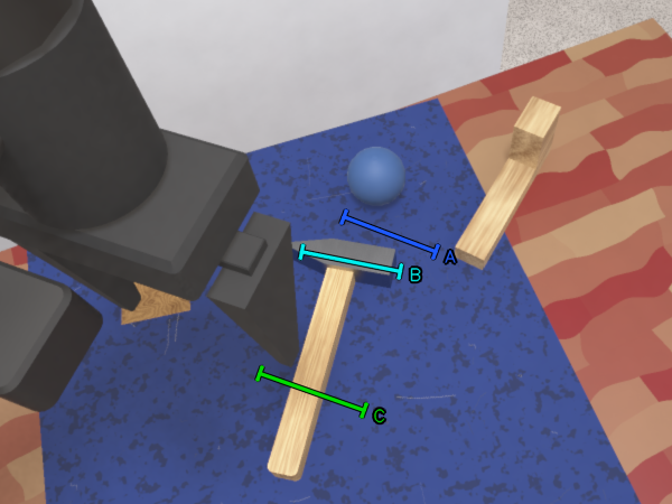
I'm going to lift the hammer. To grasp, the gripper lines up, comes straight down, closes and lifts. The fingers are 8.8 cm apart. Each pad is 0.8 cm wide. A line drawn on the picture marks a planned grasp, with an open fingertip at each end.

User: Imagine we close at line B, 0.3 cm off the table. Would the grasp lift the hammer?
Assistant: No.
